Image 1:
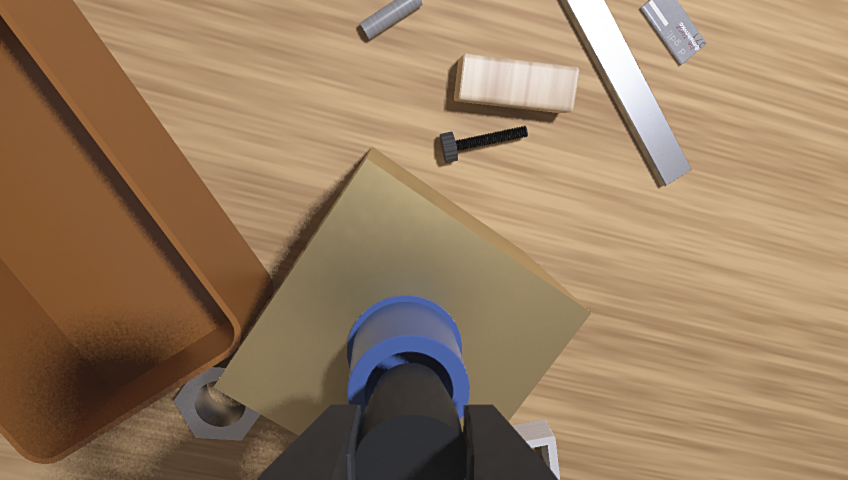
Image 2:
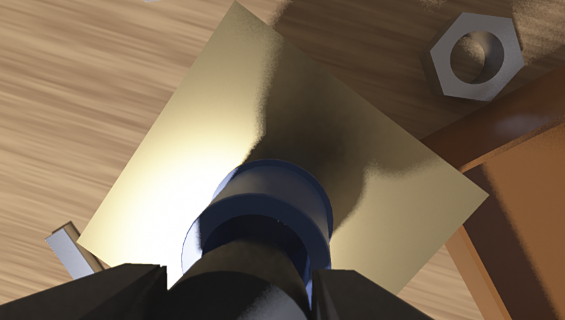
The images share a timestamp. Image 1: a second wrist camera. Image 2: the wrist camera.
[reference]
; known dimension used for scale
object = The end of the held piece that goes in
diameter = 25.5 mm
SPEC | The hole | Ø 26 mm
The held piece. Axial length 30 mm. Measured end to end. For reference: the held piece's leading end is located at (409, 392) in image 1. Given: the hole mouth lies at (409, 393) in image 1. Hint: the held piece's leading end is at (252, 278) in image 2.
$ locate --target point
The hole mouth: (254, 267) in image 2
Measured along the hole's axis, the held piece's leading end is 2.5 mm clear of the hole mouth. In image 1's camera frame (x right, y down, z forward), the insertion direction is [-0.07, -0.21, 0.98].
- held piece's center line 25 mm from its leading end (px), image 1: (411, 450)
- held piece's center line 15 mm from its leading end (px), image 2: (242, 310)
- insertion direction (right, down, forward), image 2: [0.08, -0.19, 0.98]
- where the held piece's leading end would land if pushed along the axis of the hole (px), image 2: (254, 272)
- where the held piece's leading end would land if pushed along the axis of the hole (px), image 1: (409, 388)

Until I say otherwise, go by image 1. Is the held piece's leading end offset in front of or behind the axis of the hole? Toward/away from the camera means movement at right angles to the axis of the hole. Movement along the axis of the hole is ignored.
in front

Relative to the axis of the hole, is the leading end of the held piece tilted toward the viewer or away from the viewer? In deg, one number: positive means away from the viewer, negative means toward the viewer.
-6

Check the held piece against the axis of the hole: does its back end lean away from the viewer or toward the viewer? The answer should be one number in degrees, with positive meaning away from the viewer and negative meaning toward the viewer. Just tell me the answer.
6

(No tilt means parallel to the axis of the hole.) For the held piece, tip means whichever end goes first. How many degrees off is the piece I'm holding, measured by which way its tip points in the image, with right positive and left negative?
2°

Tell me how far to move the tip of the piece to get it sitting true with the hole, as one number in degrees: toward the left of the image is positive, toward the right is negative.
2°

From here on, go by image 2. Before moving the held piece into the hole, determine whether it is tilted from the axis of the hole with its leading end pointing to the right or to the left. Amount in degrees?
0 degrees
